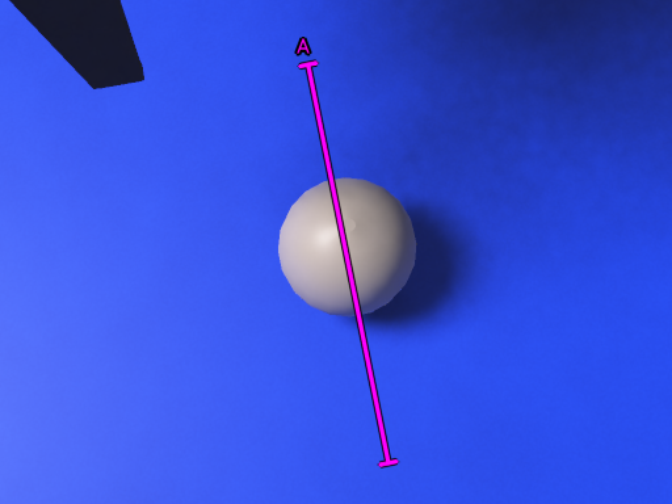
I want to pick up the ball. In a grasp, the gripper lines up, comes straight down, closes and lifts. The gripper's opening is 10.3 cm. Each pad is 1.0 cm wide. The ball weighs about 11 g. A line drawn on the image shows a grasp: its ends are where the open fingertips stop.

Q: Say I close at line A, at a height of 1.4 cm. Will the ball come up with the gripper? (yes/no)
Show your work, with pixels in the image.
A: Open fingertips: (308, 64) and (388, 463)
Way in: clear.
The fingers overlap it by 1.9 cm from their tips.
Width at the pads: 3.2 cm
Once gripped, the pads press on it head-on.
Weight: about 11 g
Center of mass: (347, 247), 0.0 cm horizontally from the middle of where it's gripped
The pads can hold that.
Answer: yes
